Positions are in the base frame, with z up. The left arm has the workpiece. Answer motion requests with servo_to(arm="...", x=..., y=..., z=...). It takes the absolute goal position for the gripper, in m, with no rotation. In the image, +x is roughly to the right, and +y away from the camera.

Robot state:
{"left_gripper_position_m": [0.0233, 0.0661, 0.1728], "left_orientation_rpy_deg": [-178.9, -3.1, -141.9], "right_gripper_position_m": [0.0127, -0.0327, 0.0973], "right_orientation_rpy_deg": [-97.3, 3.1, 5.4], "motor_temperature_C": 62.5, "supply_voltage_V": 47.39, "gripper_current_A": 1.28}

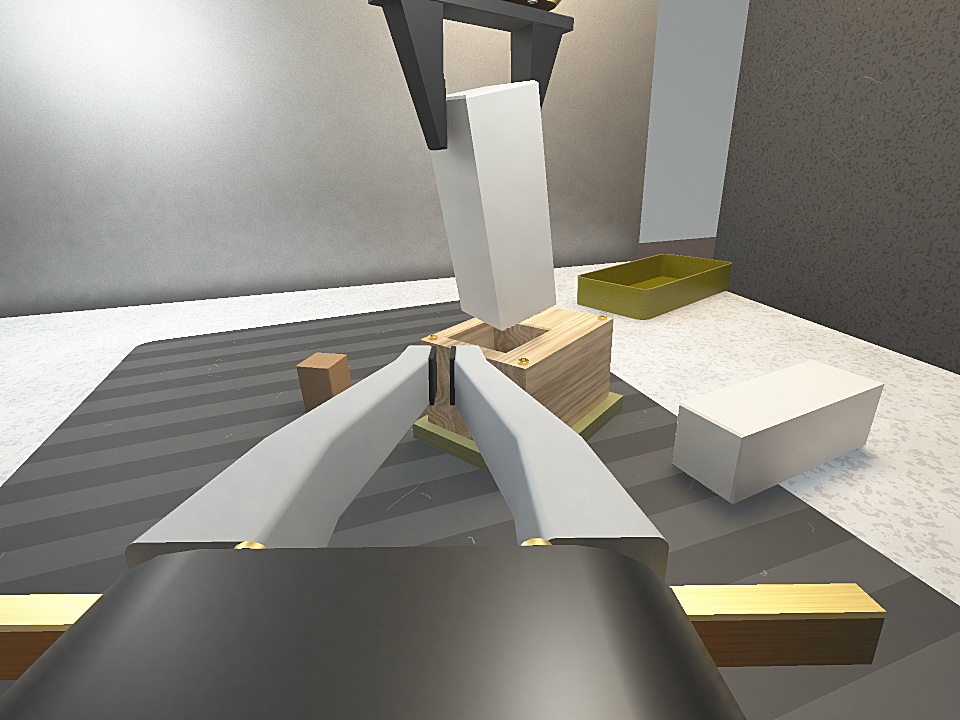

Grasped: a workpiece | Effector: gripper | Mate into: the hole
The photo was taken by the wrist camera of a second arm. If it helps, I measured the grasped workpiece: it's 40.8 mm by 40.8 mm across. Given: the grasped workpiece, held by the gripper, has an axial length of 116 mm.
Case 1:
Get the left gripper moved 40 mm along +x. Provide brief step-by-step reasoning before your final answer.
Now at [0.0233, 0.0661, 0.1728]
Move by [0.0400, 0.0000, 0.0000]
x: 0.0233 + 0.0400 = 0.0633
y: 0.0661 + 0.0000 = 0.0661
z: 0.1728 + 0.0000 = 0.1728
Answer: servo_to(arm="left", x=0.0633, y=0.0661, z=0.1728)
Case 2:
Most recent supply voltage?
47.39 V
